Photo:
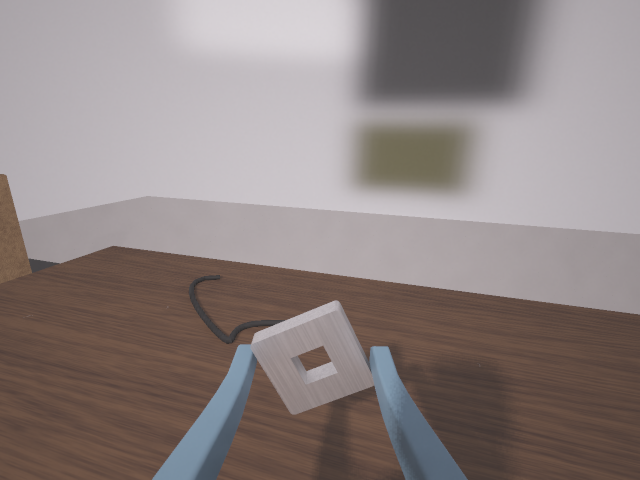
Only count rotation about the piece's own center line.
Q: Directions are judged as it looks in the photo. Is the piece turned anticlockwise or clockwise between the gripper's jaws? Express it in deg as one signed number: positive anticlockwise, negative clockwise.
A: 26

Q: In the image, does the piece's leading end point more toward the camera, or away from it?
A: Away

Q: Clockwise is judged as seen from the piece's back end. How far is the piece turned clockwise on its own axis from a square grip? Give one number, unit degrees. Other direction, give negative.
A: -26
